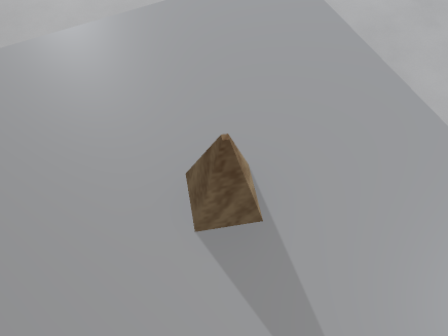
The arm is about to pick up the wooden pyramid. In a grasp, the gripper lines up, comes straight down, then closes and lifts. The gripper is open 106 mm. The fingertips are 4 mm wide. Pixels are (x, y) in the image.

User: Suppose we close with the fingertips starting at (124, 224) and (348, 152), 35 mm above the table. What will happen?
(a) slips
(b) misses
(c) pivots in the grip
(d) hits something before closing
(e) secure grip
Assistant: b
